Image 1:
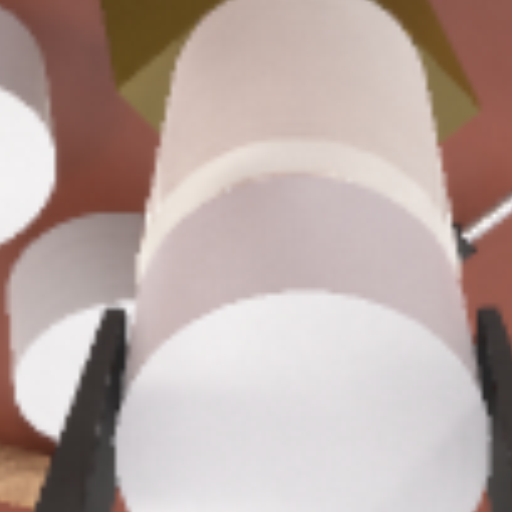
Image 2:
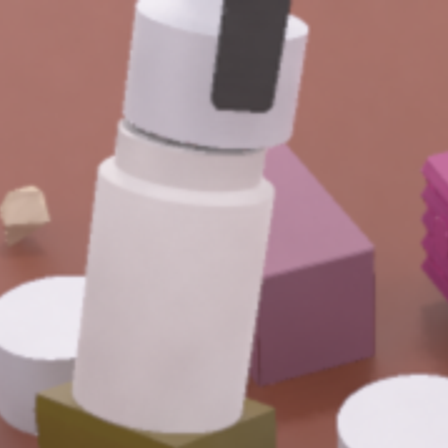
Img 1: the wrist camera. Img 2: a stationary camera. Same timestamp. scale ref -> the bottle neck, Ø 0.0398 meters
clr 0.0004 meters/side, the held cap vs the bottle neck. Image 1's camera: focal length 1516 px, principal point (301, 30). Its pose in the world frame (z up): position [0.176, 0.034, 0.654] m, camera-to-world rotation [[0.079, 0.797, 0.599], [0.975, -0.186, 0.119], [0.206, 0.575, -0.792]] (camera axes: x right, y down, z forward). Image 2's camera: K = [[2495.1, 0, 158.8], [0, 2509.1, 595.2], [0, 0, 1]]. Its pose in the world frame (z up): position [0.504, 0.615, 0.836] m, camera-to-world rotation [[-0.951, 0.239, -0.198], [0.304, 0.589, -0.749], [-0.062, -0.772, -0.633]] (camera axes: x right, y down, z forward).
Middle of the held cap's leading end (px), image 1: (299, 322)
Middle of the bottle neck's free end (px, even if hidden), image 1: (298, 334)
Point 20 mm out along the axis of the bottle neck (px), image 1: (297, 423)
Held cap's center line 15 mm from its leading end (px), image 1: (301, 388)
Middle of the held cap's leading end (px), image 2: (207, 123)
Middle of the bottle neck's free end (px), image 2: (193, 131)
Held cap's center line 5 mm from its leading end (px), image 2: (209, 105)
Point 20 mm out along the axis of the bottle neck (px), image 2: (203, 56)
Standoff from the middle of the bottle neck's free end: 2.5 mm
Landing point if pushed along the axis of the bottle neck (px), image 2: (205, 132)
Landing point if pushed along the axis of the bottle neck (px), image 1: (299, 312)

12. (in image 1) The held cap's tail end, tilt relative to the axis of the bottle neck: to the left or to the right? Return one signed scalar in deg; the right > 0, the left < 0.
1

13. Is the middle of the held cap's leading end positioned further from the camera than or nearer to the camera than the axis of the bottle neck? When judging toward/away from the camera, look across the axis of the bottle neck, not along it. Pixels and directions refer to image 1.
Nearer

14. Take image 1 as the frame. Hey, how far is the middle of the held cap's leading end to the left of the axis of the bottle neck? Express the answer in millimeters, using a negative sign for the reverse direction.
-0.2
